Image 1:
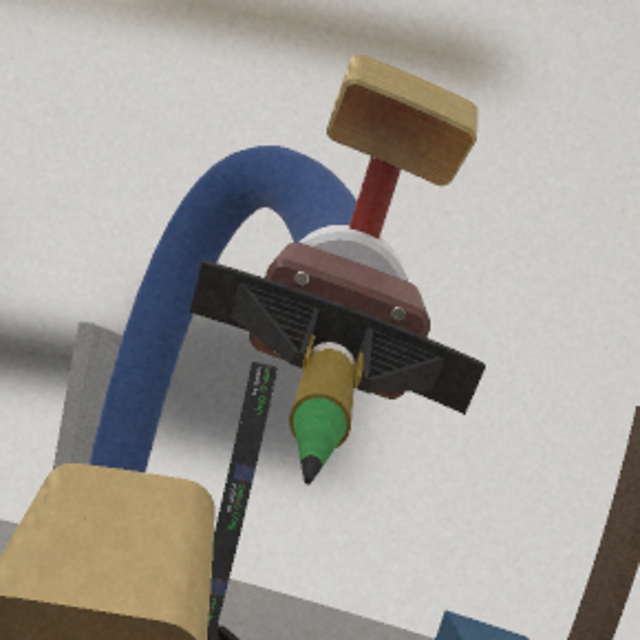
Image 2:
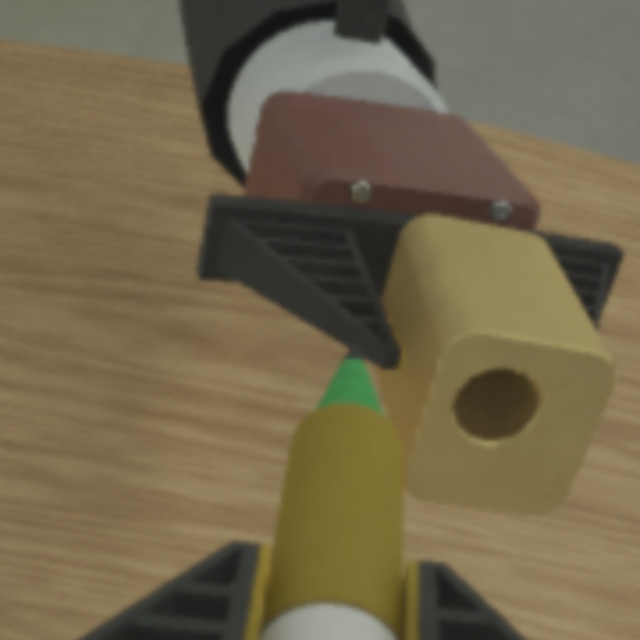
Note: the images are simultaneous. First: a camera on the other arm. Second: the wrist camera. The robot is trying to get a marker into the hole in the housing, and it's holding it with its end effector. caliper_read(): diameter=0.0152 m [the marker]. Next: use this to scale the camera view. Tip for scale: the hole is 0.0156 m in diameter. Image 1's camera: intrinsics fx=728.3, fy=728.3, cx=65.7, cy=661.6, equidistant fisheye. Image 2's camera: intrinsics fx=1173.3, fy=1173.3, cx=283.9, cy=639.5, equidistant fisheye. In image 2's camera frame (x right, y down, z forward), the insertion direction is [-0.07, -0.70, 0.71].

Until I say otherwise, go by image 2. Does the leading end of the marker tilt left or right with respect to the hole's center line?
right
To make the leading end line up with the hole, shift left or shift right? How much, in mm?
19.9 mm right
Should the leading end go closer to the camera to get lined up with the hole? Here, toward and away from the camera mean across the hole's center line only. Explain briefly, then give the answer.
Image 2: leading end at [354, 349], hole at [497, 407]
Image 1: leading end at [307, 481], hole at [143, 541]
Let g be the gap along the axis, d the offset away from image 2's camera, and s the offset to the right in image 2
s ≈ -19.9 mm
In image 2 it looks -16.5 mm out along the axis: 0.59 g + 0.81 d + 0.06 s = -16.5
In image 1 it looks 20.0 mm out along the axis: 0.47 g - 0.8 d + 0.37 s = 20.0
Solving: g = 11.6 mm, d = -27.4 mm
=> no
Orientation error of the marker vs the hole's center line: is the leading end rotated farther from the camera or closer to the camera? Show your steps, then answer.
Leading end at [354, 349]
50 mm back along its center line: [340, 517]
If it were straight, that would be at [400, 554]
The difference has a component of 48.3 px closer to the camera
At about 6.24 px/mm, that's 48.3 / 6.24 = 7.7 mm
Its tail end leans asin(7.7 / 50) = 9° that way, so its leading end points farther from the camera
=> farther
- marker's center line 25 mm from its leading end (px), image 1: [317, 436]
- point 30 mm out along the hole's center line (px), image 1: [157, 482]
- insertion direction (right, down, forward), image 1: [-0.20, 0.59, -0.78]
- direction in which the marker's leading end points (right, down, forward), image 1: [-0.37, 0.62, -0.69]
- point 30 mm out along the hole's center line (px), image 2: [536, 511]
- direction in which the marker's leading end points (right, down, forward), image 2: [0.08, -0.62, 0.78]
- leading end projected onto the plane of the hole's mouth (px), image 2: [346, 314]
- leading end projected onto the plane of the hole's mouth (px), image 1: [313, 504]
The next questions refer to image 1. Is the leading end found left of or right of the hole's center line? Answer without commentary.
right
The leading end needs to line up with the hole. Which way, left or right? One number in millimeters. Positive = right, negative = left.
-32.6
